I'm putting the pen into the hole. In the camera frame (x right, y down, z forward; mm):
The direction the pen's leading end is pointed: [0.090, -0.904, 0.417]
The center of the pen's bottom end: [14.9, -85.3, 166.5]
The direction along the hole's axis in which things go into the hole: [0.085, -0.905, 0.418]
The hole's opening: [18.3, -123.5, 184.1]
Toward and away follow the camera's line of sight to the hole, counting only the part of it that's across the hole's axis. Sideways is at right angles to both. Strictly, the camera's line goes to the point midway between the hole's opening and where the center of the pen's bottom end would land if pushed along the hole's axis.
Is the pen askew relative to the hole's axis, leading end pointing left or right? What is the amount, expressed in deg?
0.3 degrees right

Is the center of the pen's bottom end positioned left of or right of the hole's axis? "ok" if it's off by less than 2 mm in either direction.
ok

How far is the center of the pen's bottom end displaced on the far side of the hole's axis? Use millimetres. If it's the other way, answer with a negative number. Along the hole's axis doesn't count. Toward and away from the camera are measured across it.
0.0
